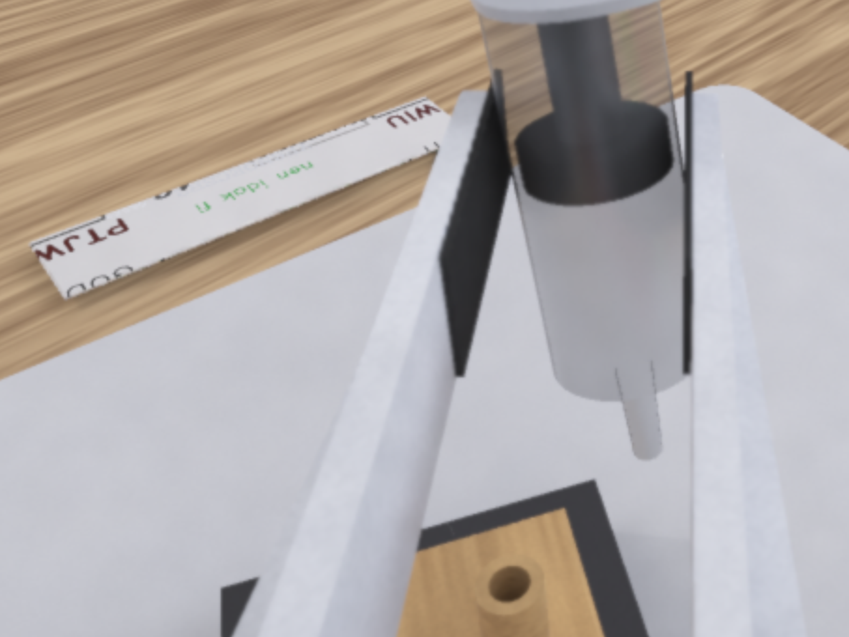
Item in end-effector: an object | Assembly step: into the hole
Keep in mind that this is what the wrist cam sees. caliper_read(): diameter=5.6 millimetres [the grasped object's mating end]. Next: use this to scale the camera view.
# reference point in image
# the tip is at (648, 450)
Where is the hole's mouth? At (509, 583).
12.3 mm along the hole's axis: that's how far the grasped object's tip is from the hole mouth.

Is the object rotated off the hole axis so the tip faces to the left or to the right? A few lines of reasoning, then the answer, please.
Tip at (648, 450)
50 mm back along its center line: (597, 160)
If it were straight, that would be at (645, 189)
The difference has a component of 42.7 px to the left
At about 7.57 px/mm, that's 42.7 / 7.57 = 5.6 mm
Its rear end leans asin(5.6 / 50) = 6° that way, so its tip points to the right
So: Right

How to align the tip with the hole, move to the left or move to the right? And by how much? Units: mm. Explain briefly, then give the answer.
Tip at (648, 450), hole at (509, 583)
Gap along the axis ≈ 12.3 mm
Pushed straight in, it lands at (649, 503)
Its miss has a component of 144.4 px to the right
Scale that way ≈ 6.66 px/mm
Offset = 144.4 / 6.66 = 21.7 mm
So: 21.7 mm left

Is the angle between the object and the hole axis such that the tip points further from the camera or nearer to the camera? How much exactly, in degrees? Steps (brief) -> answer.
If it were straight, the object would be seen about 41° from end-on
It's seen about 51° from end-on
Its rear end leans 51 - 41 = 10° further from the camera, so its tip points nearer to the camera
So: 10° nearer

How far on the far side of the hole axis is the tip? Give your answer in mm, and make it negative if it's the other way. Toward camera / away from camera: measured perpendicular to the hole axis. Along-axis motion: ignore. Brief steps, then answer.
Tip at (648, 450), hole at (509, 583)
Gap along the axis ≈ 12.3 mm
Pushed straight in, it lands at (649, 503)
Its miss has a component of 60.8 px further from the camera
Scale that way ≈ 5.54 px/mm
Offset = 60.8 / 5.54 = 11.0 mm
So: +11.0

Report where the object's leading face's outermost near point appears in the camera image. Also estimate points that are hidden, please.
(649, 460)

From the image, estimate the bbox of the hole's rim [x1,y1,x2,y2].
[488, 565, 530, 602]

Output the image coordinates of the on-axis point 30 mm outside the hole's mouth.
(492, 444)
